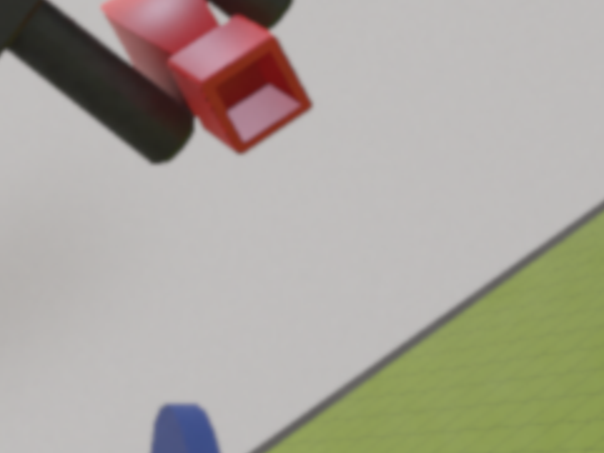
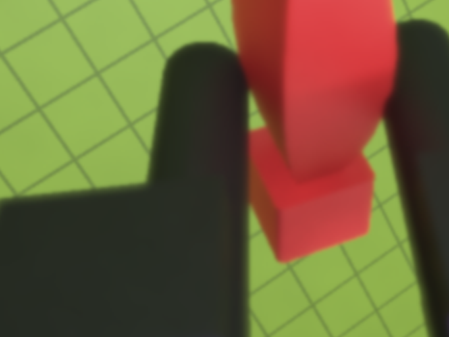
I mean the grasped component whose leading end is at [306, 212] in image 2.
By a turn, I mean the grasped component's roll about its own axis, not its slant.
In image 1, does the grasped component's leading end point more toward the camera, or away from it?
Toward
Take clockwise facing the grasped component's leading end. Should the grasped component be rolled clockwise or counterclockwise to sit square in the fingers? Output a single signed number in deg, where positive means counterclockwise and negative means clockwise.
19
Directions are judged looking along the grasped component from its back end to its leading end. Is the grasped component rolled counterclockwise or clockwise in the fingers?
Counterclockwise
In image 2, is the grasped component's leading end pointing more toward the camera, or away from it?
Away
